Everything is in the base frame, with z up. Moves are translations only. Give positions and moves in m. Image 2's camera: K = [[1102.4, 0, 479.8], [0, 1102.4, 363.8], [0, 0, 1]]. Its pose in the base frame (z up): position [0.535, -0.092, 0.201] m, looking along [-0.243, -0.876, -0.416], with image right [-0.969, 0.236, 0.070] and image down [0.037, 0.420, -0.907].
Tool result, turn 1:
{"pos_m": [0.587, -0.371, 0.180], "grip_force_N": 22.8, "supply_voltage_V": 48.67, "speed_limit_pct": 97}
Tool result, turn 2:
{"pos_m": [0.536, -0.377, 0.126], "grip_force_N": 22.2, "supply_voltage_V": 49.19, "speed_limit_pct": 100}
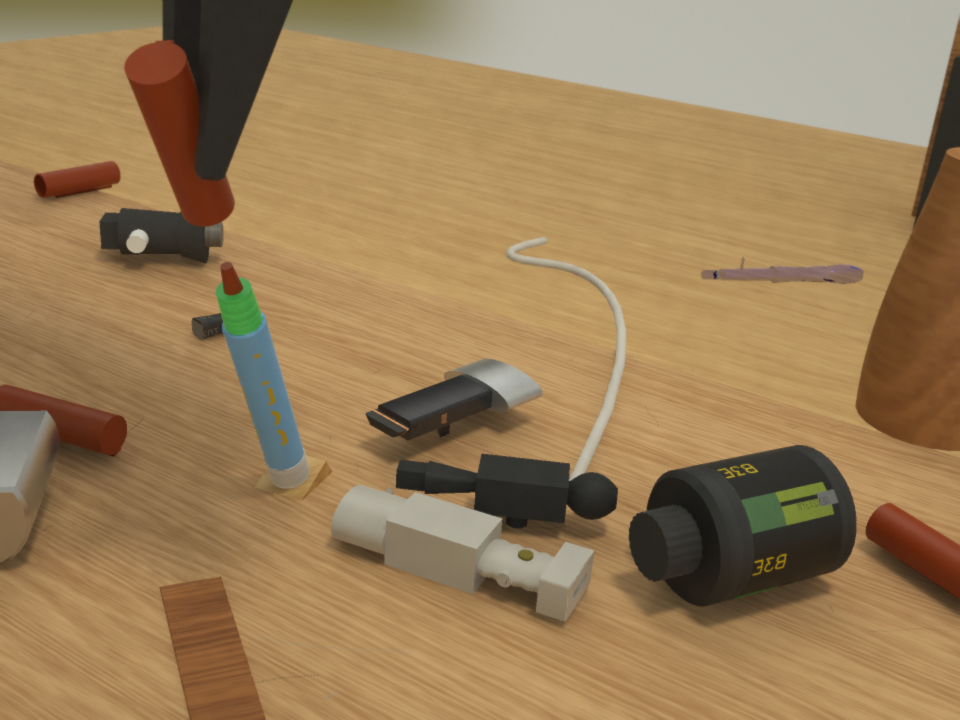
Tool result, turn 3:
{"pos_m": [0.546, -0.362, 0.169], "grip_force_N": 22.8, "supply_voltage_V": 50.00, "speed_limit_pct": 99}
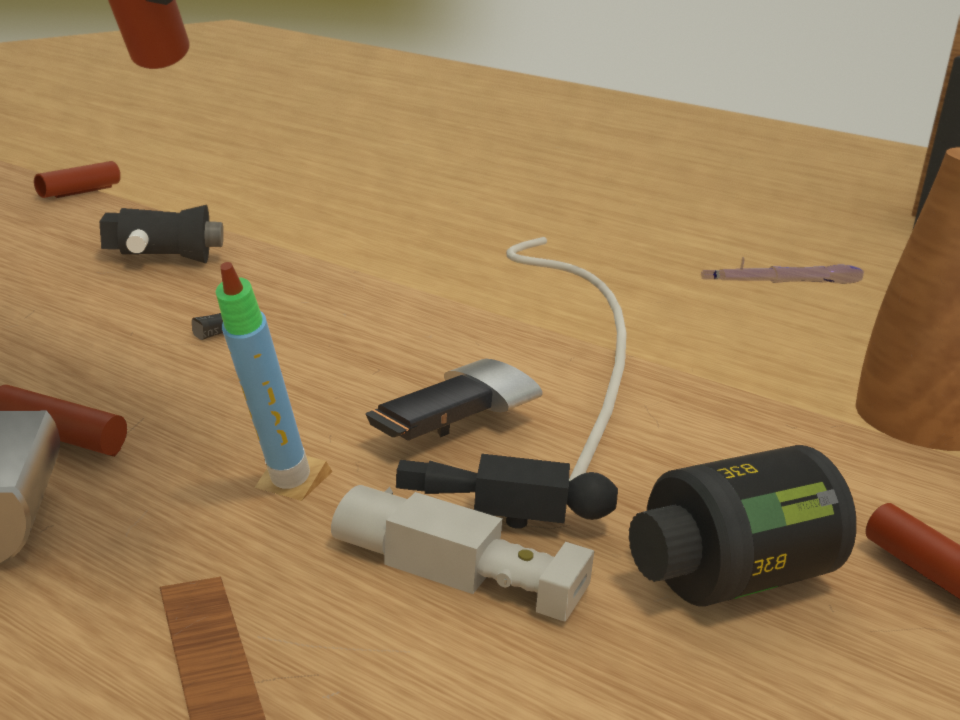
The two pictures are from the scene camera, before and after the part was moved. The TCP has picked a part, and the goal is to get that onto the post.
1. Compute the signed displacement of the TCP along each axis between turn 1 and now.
[-0.041, 0.009, -0.011]
